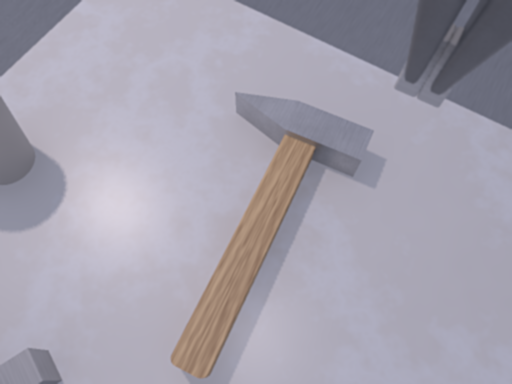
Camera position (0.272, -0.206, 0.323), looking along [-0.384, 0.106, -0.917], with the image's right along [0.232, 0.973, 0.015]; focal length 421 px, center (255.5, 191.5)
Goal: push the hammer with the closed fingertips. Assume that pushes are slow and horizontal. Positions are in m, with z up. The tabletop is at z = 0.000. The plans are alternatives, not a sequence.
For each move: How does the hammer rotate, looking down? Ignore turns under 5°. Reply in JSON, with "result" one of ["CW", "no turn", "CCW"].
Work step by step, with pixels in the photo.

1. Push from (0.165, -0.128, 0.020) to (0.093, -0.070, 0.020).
Center of mass: (305, 143)
Path: (315, 203) to (355, 113)
Looking along the push, its line passes 0.028 m right of the center of mass.
Pushing on the right turns it counterclockwise.
Answer: {"result": "CCW"}

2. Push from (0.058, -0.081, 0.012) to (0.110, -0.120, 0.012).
Center of mass: (305, 143)
Path: (329, 88) to (304, 145)
The line of the push goes through the center of mass.
That leaves almost no lever to turn it.
Answer: {"result": "no turn"}
